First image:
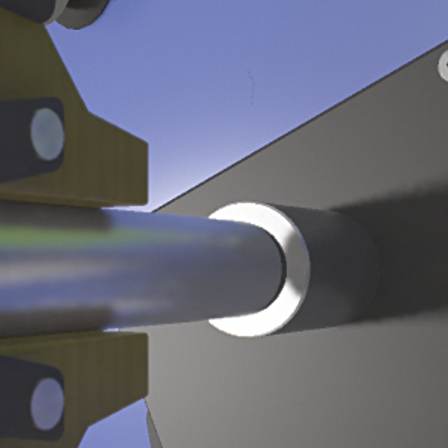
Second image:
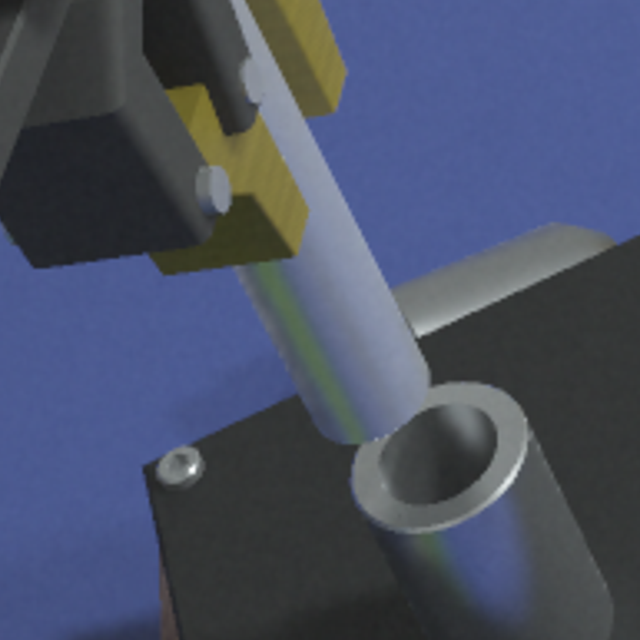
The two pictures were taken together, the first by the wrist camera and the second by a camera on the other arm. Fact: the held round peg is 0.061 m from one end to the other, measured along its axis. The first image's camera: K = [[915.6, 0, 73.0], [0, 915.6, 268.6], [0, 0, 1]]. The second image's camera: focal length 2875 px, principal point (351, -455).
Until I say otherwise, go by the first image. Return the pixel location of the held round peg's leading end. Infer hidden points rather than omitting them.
(239, 269)
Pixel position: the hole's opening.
(243, 269)
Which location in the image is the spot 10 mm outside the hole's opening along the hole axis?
(212, 269)
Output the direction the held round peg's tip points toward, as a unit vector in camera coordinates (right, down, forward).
[0.61, 0.00, 0.79]
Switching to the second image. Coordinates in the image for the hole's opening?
(437, 453)
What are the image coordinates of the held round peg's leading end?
(373, 400)
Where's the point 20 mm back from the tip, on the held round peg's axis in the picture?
(309, 274)
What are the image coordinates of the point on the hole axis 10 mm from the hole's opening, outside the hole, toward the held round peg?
(407, 393)
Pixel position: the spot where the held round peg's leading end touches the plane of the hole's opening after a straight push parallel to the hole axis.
(403, 457)
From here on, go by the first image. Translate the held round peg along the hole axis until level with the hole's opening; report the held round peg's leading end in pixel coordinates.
(268, 269)
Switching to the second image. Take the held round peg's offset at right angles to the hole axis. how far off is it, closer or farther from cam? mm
farther, 2 mm
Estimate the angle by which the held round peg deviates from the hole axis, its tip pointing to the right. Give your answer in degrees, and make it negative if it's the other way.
0.0
